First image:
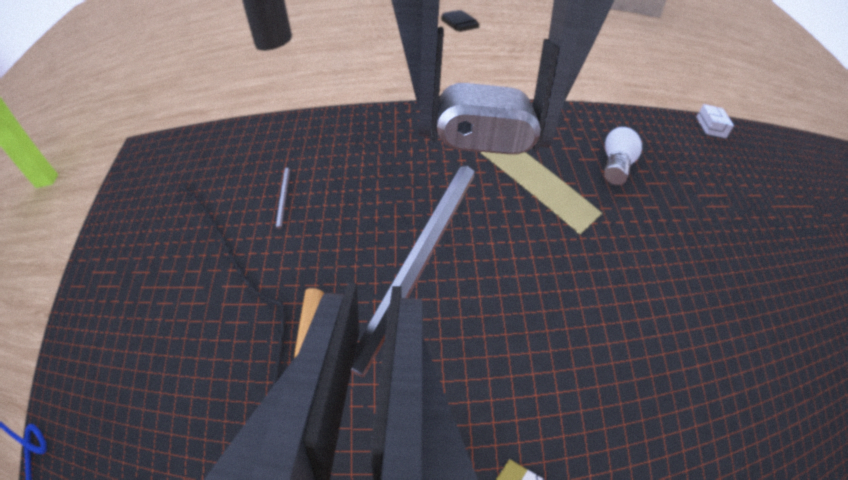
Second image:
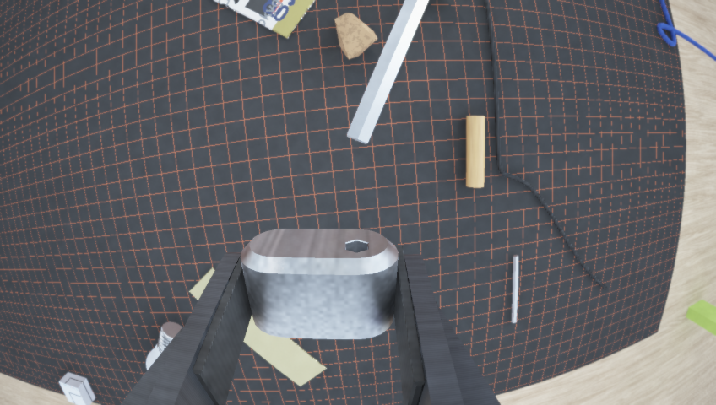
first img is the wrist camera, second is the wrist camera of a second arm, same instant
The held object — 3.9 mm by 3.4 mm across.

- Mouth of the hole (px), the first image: (465, 127)
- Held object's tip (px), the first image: (467, 171)
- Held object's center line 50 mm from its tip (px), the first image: (354, 372)
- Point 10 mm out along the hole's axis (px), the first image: (466, 148)
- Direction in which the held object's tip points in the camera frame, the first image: [0.43, -0.76, 0.49]
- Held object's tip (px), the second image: (356, 140)
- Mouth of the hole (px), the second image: (356, 245)
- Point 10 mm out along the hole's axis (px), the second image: (356, 189)
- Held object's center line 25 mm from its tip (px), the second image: (415, 1)
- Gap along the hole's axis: 17.6 mm
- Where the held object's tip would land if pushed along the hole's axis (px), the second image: (356, 242)
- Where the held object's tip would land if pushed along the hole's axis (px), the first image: (464, 131)

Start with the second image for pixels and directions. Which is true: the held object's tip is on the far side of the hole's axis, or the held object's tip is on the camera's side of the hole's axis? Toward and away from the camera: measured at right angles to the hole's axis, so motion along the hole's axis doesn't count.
Far side

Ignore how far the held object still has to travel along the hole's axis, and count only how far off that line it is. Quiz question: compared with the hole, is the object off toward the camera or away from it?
Away from it

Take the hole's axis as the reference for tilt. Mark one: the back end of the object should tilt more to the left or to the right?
left

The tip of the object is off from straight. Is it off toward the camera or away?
toward

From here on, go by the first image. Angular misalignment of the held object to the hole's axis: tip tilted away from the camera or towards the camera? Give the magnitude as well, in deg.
Towards, 7°

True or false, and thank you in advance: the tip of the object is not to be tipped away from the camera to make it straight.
False

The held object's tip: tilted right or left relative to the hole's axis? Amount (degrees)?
Right, 24°
